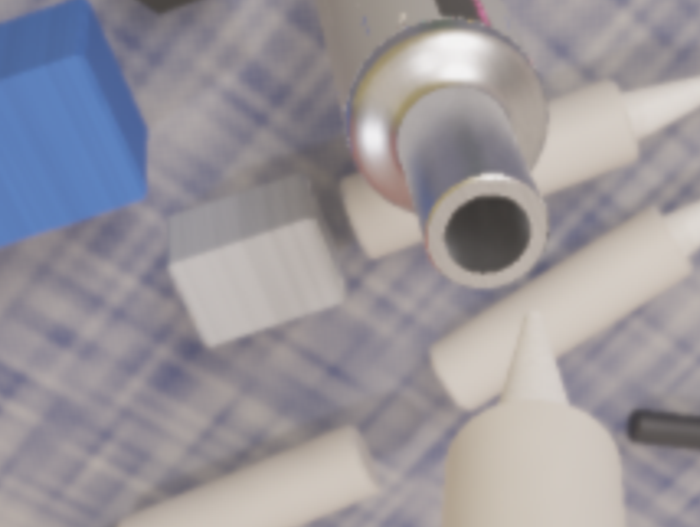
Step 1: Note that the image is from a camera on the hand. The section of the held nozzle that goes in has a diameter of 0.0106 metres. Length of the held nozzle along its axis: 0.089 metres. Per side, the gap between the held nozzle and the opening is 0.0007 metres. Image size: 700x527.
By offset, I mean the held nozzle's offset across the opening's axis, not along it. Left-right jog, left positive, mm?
2 mm
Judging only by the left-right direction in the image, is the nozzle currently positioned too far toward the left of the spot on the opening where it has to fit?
No
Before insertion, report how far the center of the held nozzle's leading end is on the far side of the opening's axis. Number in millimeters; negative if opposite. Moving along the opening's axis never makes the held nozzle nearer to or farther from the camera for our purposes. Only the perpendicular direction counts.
-5
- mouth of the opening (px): (487, 234)
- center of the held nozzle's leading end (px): (533, 318)
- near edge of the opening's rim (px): (474, 197)
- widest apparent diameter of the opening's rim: 89 px
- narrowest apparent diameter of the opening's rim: 78 px
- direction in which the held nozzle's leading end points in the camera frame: [0.00, -0.63, 0.77]
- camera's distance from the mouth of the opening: 20.4 cm
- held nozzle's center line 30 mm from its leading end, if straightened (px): (590, 473)
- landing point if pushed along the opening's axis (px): (488, 197)
